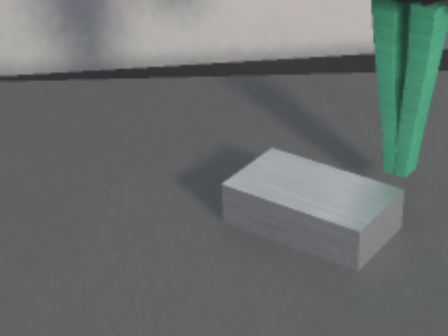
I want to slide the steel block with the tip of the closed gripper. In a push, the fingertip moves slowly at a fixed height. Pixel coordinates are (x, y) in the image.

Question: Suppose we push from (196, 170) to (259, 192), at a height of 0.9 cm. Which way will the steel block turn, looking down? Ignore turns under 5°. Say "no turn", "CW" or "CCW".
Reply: no turn

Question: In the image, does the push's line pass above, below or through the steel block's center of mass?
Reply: Through it

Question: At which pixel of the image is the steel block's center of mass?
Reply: (312, 206)

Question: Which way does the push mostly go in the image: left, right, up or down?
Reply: right
